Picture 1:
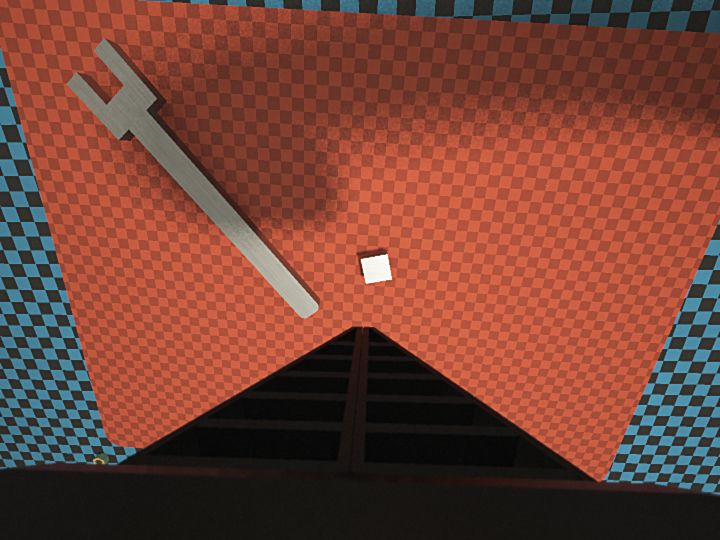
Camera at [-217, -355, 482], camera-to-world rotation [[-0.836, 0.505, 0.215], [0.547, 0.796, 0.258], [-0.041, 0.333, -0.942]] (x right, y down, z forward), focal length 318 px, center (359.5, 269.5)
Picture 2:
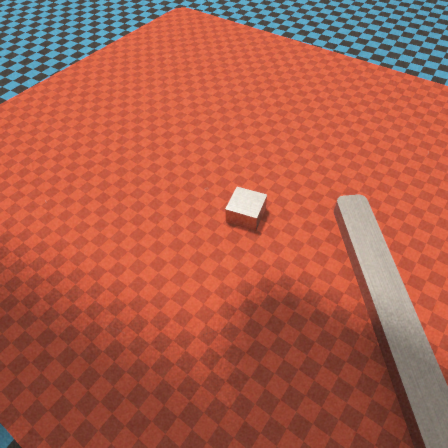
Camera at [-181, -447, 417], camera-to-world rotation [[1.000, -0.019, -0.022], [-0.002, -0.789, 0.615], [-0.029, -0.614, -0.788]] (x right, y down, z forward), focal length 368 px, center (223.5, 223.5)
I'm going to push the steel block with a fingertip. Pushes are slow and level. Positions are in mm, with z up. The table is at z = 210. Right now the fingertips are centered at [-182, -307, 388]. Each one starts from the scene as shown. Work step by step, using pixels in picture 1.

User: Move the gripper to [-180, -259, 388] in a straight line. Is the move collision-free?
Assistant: Path of the gripper's tip: [363, 344] to [427, 439]
Height above the table: 178 mm to 178 mm
Nothing is in the way.
Answer: Yes

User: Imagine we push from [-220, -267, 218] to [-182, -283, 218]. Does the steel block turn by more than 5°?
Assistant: Center of mass: [376, 266]
Path: [432, 248] to [384, 255]
Looking along the push, its line passes 10 mm right of the center of mass.
Pushing on the right turns it counterclockwise.
Answer: Yes

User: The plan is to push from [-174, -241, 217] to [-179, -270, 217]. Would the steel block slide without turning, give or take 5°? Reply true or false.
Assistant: Center of mass: [376, 266]
Path: [400, 297] to [388, 269]
Looking along the push, its line passes 9 mm right of the center of mass.
Pushing on the right turns it counterclockwise.
Answer: false

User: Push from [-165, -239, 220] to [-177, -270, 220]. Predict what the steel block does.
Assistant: Center of mass: [376, 266]
Path: [393, 305] to [387, 271]
Looking along the push, its line passes 9 mm right of the center of mass.
Pushing on the right turns it counterclockwise.
Answer: It slides, and turns counterclockwise by about 30° (seen from above).
